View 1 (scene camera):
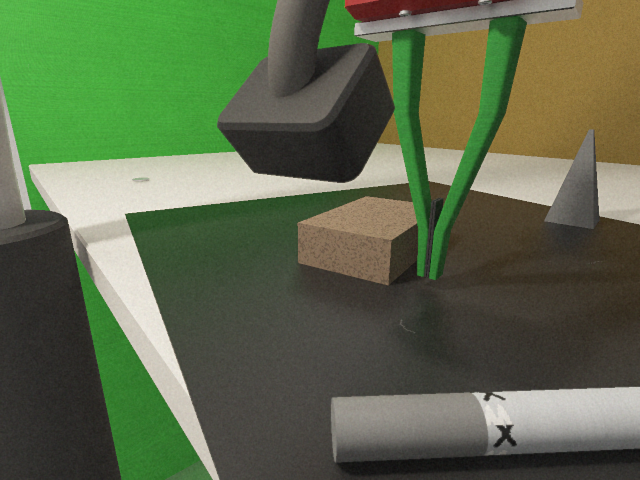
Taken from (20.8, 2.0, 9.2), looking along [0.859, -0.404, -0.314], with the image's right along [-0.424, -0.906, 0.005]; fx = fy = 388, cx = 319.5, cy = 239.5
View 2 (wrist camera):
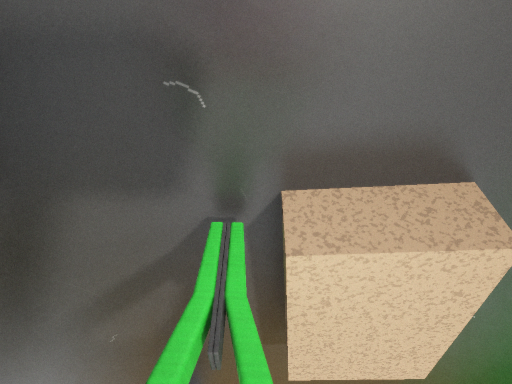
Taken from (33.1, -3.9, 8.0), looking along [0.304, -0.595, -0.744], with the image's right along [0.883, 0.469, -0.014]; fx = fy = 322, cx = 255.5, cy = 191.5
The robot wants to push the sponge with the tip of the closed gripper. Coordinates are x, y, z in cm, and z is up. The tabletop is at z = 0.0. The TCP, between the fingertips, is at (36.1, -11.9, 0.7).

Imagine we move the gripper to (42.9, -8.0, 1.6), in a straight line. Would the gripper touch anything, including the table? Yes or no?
Yes

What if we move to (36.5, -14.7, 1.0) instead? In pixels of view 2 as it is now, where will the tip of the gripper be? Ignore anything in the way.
(205, 283)
